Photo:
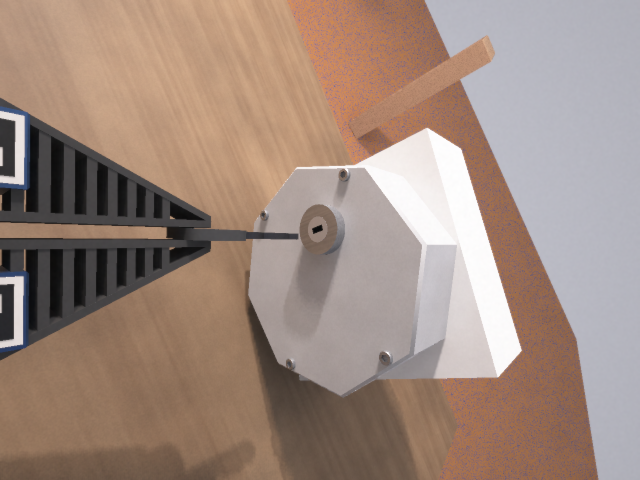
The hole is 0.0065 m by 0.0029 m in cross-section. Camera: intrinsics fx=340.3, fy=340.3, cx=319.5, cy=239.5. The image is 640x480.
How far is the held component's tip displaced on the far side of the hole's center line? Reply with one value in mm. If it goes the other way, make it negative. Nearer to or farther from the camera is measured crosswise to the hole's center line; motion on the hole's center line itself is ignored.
-0.4
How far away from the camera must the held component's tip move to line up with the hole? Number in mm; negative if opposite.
+0.4
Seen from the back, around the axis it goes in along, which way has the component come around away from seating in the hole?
Clockwise
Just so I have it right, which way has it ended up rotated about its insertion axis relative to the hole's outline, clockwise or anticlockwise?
Clockwise
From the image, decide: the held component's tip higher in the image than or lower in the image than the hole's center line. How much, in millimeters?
3.6 mm lower
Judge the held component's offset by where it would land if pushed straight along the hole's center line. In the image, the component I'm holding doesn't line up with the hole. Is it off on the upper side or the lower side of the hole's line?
lower
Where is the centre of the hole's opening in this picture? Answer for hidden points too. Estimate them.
[317, 229]
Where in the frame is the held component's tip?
[296, 236]
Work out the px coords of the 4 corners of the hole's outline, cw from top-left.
[311, 228], [321, 224], [323, 230], [313, 234]
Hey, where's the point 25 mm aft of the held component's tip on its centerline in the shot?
[250, 235]
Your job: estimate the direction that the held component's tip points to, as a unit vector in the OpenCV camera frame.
[0.65, 0.01, 0.76]
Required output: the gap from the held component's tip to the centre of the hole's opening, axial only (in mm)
13.8
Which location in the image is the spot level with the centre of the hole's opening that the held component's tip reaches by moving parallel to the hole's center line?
[317, 237]
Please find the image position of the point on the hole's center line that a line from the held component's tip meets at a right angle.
[296, 228]
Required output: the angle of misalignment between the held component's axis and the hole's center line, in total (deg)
0
